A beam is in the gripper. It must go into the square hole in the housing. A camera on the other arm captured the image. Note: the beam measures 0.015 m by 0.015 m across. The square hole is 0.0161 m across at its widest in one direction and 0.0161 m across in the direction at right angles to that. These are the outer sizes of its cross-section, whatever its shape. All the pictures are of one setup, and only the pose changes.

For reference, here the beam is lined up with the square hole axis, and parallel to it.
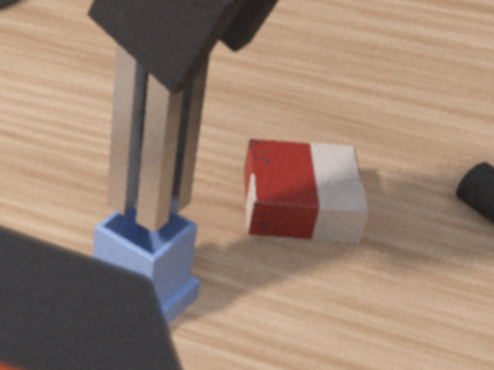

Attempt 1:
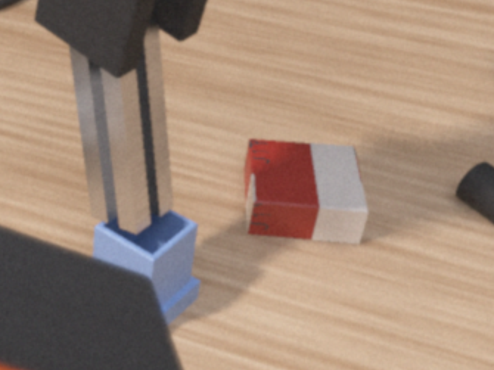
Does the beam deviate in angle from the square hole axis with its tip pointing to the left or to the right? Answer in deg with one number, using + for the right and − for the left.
9
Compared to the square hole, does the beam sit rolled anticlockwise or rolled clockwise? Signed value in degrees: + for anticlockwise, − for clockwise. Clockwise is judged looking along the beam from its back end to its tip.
-1
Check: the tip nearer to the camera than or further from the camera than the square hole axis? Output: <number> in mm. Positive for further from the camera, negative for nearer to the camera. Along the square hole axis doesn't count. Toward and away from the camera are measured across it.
2.2
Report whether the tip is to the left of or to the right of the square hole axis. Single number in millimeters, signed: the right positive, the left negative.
-3.9

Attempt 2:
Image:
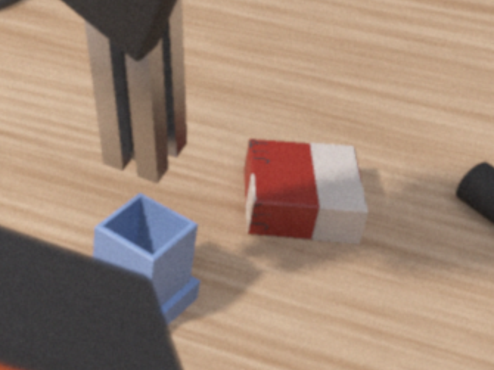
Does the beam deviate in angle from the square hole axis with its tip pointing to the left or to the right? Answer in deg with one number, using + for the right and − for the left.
7
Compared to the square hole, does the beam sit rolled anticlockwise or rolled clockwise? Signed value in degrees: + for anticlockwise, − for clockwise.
8
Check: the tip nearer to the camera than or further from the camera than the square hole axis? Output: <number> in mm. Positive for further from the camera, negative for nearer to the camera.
1.5
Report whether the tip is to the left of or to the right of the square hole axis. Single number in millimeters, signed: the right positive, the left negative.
-1.9

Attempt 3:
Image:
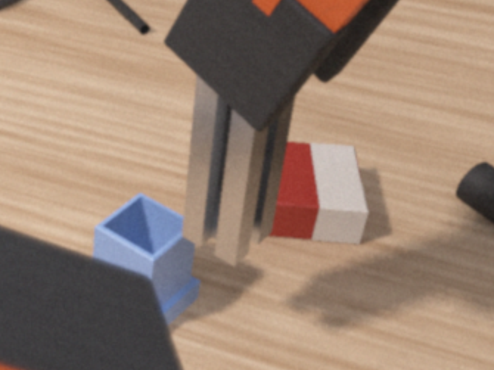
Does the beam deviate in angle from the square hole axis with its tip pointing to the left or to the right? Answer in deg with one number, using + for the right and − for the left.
2
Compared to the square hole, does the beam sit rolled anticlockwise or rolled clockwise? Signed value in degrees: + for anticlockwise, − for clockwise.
-1
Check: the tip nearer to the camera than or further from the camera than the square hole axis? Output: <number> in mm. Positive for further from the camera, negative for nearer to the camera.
-11.3
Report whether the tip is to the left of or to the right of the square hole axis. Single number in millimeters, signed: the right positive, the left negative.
19.6

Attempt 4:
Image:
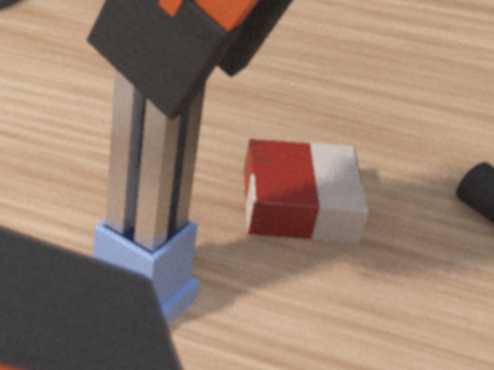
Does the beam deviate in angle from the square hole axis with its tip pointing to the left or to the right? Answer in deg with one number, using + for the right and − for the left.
0
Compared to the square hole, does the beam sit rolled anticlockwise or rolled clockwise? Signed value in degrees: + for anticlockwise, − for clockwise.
0
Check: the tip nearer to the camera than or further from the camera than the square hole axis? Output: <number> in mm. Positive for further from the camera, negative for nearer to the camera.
0.1
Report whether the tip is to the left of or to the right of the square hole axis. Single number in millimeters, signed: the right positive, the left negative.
0.0
